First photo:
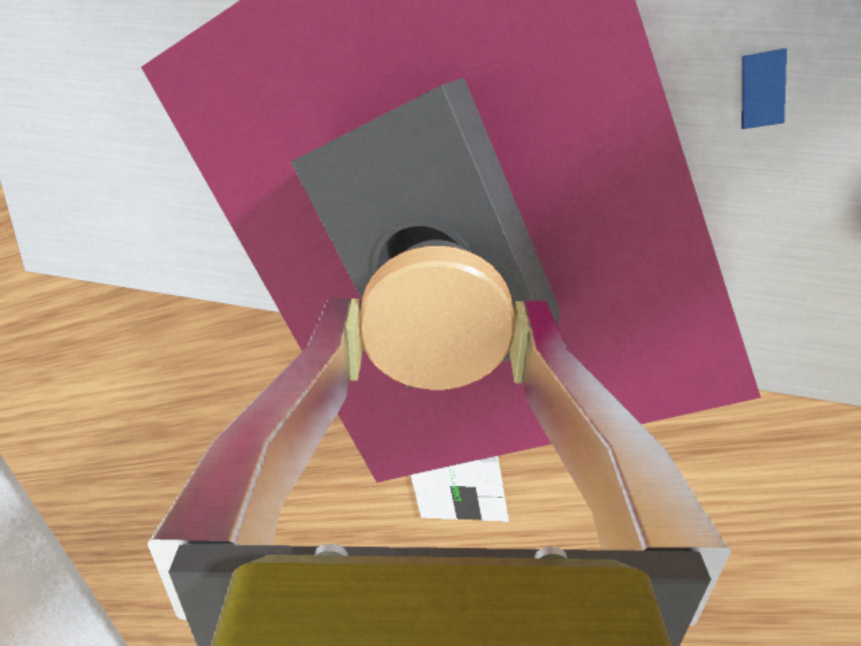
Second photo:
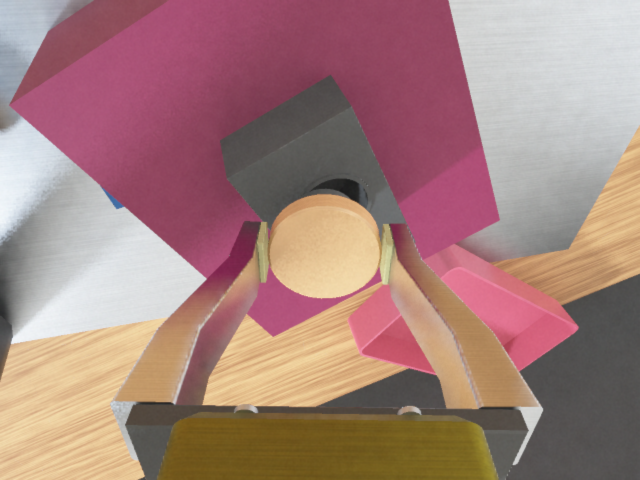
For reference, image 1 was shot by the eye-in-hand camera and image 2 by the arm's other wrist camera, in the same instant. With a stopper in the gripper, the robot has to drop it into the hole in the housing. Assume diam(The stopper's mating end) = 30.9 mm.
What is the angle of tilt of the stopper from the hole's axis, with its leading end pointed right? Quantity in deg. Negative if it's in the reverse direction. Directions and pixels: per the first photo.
-15

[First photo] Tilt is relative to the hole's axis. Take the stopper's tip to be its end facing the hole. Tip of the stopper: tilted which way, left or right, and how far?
15° to the left

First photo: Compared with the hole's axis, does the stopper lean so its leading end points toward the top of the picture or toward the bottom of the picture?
Up
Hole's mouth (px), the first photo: (423, 272)
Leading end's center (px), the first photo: (436, 281)
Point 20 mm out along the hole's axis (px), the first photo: (404, 296)
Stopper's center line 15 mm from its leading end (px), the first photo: (436, 307)
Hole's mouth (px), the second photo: (334, 207)
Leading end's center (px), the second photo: (324, 218)
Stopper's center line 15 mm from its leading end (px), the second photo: (324, 238)
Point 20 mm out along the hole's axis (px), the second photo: (347, 238)
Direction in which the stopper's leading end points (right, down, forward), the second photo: [0.00, -0.57, 0.82]
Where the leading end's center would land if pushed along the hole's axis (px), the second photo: (320, 210)
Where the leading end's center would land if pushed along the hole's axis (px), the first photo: (441, 274)

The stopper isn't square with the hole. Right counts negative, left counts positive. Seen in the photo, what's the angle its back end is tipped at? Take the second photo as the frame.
11°

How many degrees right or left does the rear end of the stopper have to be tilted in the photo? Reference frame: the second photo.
11° right.
